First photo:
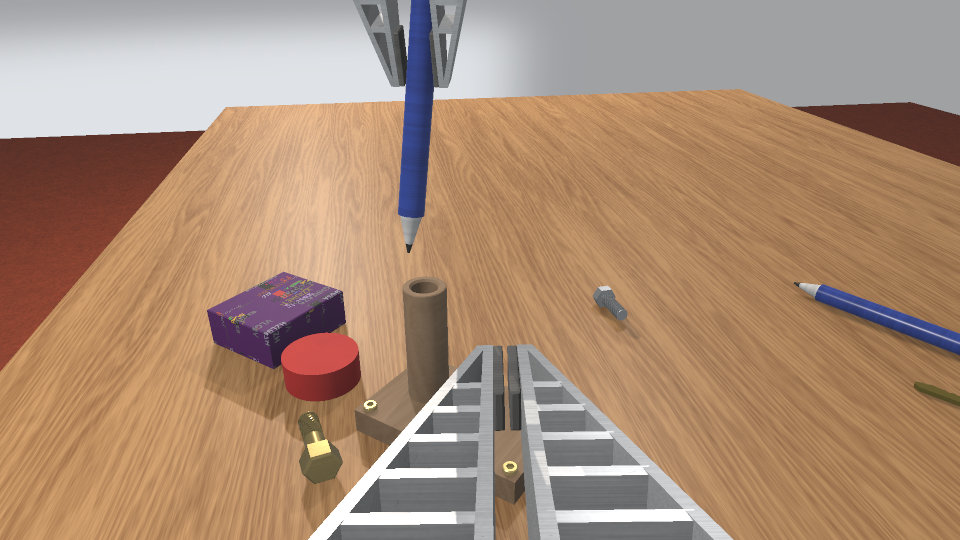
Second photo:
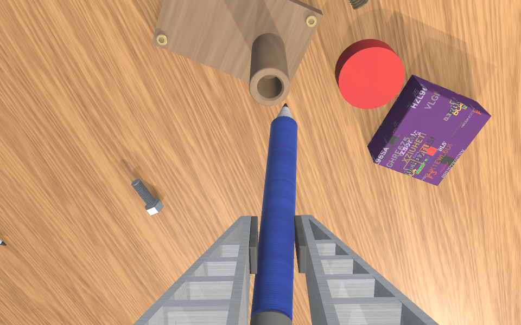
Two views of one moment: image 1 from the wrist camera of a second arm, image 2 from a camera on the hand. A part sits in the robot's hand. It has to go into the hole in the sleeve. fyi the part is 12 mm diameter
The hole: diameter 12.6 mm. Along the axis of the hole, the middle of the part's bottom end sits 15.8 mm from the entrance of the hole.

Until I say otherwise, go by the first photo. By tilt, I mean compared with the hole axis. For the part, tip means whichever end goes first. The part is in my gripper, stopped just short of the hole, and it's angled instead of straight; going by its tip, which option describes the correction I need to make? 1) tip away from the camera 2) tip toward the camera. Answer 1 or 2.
1

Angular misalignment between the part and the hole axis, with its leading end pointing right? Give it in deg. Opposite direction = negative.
-6.6

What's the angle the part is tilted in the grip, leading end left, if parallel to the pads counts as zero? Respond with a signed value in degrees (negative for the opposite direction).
4.5

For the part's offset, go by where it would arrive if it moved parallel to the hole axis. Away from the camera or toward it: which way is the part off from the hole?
away

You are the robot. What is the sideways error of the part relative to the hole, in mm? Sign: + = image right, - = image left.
-6.6 mm
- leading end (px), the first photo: x=408, y=252
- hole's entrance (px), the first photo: x=424, y=286
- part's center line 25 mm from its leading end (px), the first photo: x=412, y=199
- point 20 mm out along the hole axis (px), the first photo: x=422, y=247
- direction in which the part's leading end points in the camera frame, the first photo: [-0.10, 0.95, 0.31]
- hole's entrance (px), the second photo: x=269, y=87
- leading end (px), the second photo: x=285, y=104
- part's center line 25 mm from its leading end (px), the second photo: x=283, y=136
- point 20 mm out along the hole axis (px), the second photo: x=270, y=104
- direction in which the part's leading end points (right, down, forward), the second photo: [0.08, -0.66, 0.74]
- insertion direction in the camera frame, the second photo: [0.01, -0.54, 0.84]
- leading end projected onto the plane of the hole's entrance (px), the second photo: x=284, y=91
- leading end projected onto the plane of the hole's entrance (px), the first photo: x=410, y=283

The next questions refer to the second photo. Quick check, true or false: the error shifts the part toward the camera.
False
